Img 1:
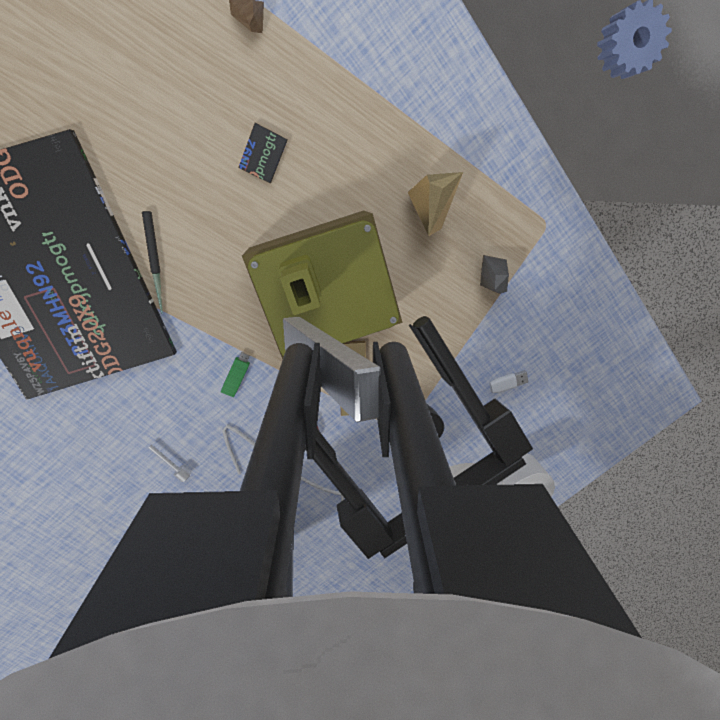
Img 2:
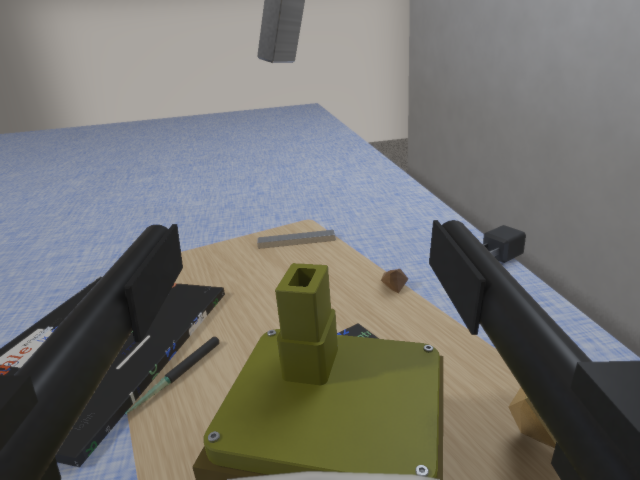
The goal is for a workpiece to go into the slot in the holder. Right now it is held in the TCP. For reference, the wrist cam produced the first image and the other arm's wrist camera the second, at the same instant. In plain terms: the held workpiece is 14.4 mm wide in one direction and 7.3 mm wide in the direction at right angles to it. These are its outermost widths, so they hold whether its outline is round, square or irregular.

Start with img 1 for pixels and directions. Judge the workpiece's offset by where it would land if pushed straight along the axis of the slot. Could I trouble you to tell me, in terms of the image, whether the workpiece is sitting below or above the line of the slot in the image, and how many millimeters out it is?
Above, 1.6 mm
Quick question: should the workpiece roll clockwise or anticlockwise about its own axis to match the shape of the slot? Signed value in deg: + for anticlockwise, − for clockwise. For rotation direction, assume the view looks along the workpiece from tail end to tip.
16
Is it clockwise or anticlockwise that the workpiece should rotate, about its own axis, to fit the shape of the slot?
Anticlockwise
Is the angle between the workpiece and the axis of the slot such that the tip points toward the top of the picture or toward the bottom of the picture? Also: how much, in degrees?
5° down
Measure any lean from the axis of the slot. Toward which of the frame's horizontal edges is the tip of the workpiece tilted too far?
Toward the bottom edge
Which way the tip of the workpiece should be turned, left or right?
It should be turned to the right.
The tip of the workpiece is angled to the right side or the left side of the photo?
It is angled to the left side.
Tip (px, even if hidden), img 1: (292, 333)
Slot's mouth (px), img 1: (300, 292)
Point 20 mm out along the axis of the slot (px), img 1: (300, 300)
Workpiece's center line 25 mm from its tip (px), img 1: (308, 346)
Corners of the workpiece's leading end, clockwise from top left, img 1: (284, 319), (298, 317), (300, 348), (286, 349)
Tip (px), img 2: (276, 61)
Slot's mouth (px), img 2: (302, 276)
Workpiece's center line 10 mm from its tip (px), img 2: (280, 31)
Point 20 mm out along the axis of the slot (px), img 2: (298, 236)
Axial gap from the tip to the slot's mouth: 89.2 mm
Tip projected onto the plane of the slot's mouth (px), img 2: (298, 273)
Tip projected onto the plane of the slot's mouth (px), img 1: (294, 290)
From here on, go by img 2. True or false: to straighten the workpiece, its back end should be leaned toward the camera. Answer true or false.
false
